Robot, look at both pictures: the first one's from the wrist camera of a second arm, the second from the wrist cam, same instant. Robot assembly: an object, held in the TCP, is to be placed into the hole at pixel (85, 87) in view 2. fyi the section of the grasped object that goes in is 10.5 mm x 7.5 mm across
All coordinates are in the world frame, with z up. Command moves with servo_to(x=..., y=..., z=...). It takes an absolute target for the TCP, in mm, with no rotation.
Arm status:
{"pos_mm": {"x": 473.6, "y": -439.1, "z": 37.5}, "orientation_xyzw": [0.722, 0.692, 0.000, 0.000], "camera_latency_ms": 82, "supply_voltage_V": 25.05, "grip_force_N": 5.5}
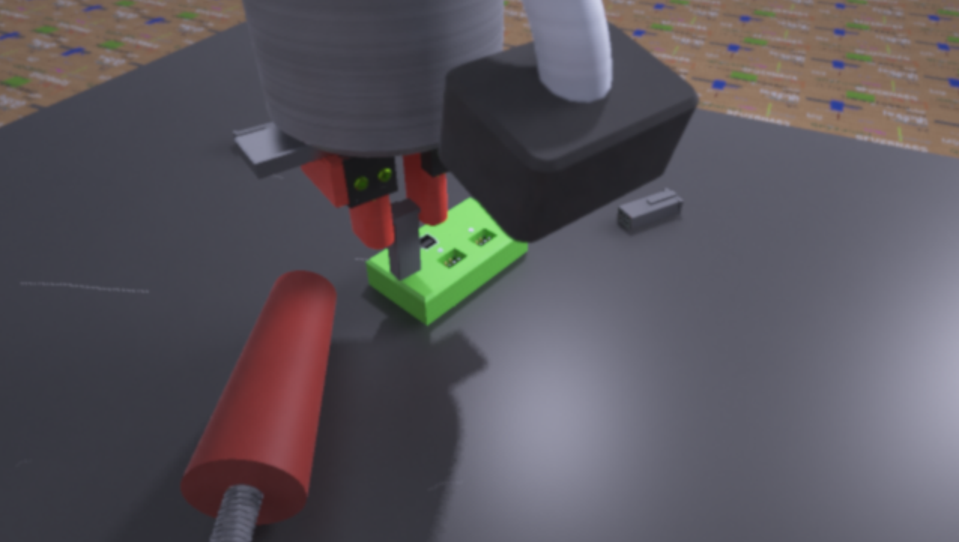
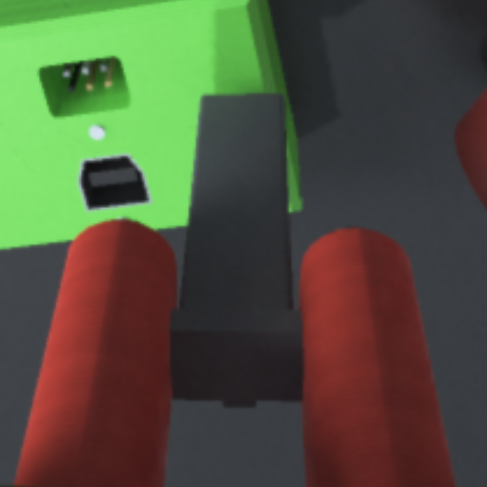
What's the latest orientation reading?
[0.722, 0.692, 0.000, 0.000]
